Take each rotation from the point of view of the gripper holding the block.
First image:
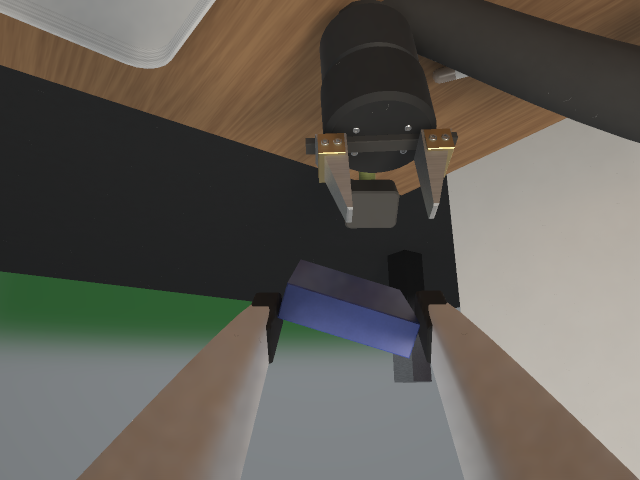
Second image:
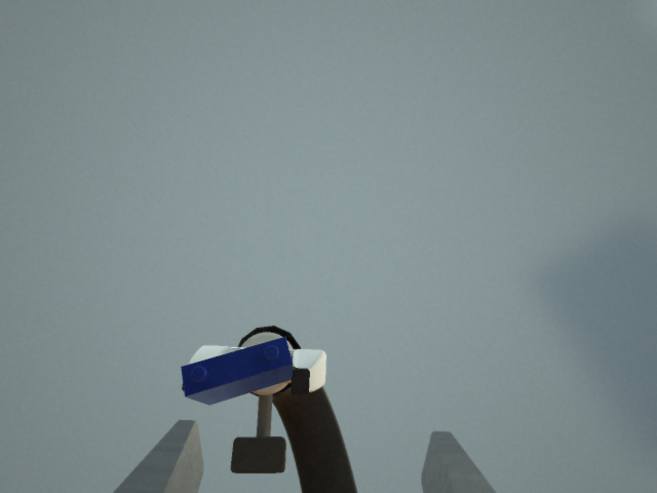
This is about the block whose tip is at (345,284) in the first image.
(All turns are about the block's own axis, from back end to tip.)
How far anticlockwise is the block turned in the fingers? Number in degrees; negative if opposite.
-18
